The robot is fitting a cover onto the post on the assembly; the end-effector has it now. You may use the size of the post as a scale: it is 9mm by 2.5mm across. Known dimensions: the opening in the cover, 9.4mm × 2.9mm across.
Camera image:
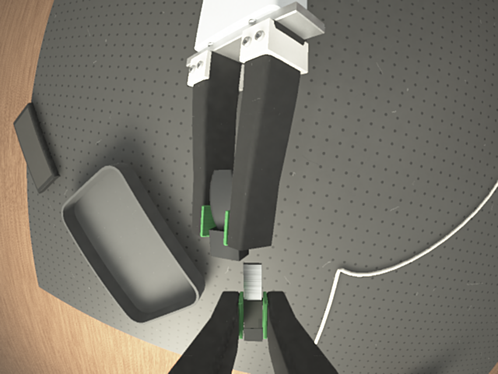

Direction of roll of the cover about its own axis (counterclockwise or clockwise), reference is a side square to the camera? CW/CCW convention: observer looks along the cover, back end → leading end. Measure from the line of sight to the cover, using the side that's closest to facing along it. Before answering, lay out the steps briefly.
Across its leading end, its midline runs from [216, 253] to [244, 257]
Square to the camera, that would run from [213, 256] to [246, 254]
So it's rolled about 32° clockwise
So: clockwise
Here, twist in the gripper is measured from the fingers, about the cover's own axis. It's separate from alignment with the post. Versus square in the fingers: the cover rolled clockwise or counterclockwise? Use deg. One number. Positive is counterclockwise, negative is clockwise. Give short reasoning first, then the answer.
Across its leading end, its midline runs from [216, 253] to [244, 257]
Square in the fingers, that would run from [220, 251] to [241, 259]
So it's rolled about 21° counterclockwise
So: 21
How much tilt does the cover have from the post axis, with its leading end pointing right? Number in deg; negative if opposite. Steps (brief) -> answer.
Leading end at [230, 255]
30 mm back along its center line: [226, 196]
If it were straight, that would be at [227, 197]
The difference has a component of 1.5 px left
At about 2.09 px/mm, that's 1.5 / 2.09 = 0.7 mm
Its back end leans asin(0.7 / 30) = 1° that way, so its leading end points right
So: 1
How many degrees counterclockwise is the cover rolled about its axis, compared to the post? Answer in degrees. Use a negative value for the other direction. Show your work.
Across its leading end, its midline runs from [216, 253] to [244, 257]
Matched to the post, that would run from [213, 255] to [246, 255]
So it's rolled about 22° clockwise
So: -22
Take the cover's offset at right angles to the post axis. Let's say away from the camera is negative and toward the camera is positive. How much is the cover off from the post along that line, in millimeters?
-5.0 mm
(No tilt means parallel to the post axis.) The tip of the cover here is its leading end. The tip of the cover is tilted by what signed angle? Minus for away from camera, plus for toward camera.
+3°
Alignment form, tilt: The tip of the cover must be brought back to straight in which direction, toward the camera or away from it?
The tip must be brought back 3° away from the camera.
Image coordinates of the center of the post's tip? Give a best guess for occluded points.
[252, 263]
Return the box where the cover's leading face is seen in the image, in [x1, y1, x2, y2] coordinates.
[210, 250, 249, 261]
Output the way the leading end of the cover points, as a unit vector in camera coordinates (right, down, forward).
[0.04, 0.99, 0.12]
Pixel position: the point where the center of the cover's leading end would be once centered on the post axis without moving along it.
[252, 259]
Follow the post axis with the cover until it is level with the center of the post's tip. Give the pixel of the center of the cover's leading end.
[230, 260]
